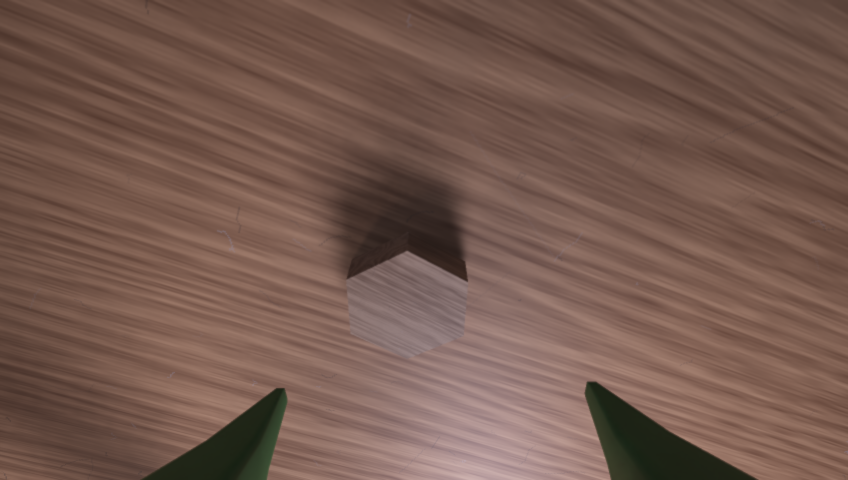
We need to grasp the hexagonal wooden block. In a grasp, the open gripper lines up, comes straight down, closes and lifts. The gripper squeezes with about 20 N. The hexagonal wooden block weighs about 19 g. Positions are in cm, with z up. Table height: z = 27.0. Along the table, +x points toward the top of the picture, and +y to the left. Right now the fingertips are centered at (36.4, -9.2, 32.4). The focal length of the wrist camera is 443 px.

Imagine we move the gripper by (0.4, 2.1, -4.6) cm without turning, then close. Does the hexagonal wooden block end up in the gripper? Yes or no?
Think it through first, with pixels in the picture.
Open fingertips: (265, 301) and (504, 295)
Their height above the table: 0.8 cm
Way in: clear.
The fingers overlap it by 0.8 cm from their tips.
Width at the pads: 4.8 cm
Once gripped, the pads press on it head-on.
Weight: about 19 g
Center of mass: (407, 297), 0.1 cm horizontally from the middle of where it's gripped
The pads can hold that.
Answer: Yes
